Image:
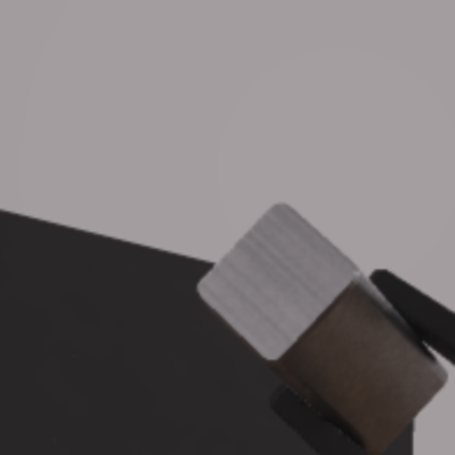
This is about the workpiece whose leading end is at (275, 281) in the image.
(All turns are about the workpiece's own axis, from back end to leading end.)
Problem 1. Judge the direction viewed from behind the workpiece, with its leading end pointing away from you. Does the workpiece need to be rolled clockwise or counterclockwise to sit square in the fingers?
clockwise
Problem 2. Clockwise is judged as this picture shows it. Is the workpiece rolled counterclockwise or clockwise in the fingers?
clockwise
